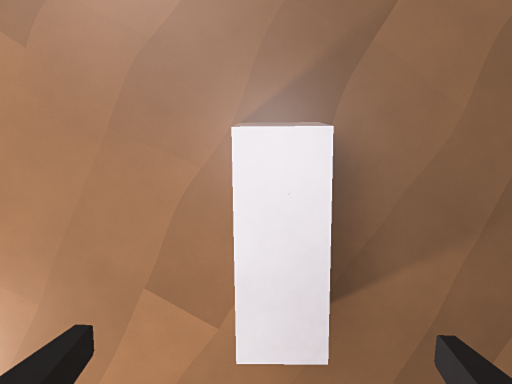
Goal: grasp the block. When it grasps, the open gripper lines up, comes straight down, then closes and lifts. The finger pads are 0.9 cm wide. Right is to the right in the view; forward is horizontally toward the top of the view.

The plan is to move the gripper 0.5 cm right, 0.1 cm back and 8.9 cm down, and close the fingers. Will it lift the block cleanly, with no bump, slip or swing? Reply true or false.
true

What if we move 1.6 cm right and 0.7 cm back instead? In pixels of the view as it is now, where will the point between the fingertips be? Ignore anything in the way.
(322, 366)

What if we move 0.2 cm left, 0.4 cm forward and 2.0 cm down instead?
(256, 299)
